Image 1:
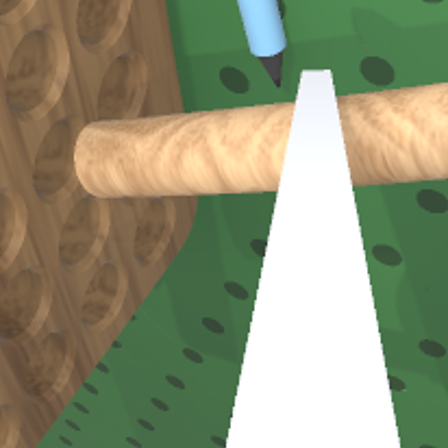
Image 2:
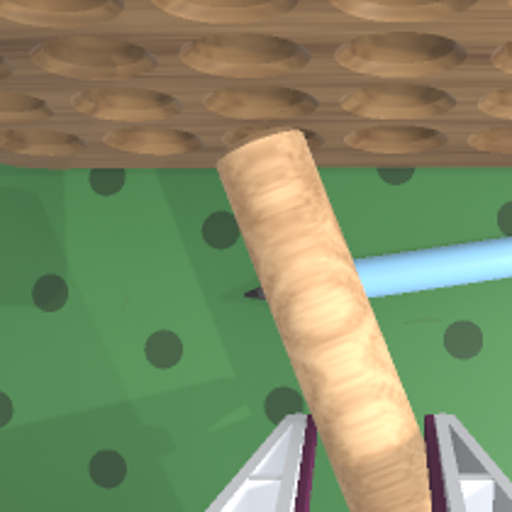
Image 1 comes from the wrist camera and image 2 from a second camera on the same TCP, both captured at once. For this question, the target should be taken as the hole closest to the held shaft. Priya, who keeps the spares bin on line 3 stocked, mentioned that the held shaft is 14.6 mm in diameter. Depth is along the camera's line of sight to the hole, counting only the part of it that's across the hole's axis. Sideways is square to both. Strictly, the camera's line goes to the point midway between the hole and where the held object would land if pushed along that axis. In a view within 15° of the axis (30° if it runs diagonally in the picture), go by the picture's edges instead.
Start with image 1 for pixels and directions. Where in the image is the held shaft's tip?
(96, 159)

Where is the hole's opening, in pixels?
(62, 159)

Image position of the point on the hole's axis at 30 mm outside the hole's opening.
(199, 208)

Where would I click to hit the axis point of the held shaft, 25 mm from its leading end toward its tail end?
(200, 153)

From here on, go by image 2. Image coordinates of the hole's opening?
(260, 103)

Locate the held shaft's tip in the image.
(256, 142)

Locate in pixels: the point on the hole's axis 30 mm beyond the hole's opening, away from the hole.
(256, 295)

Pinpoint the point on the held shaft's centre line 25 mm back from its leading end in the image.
(313, 290)

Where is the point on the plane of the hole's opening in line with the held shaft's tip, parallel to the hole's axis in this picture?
(257, 110)

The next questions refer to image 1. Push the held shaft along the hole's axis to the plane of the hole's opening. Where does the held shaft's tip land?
(74, 151)

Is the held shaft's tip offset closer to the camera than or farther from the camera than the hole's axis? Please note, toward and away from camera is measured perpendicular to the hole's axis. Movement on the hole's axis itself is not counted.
farther

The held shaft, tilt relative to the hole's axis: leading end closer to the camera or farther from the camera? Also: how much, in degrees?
14.8° farther

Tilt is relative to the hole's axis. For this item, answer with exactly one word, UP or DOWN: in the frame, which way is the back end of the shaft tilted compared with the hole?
UP
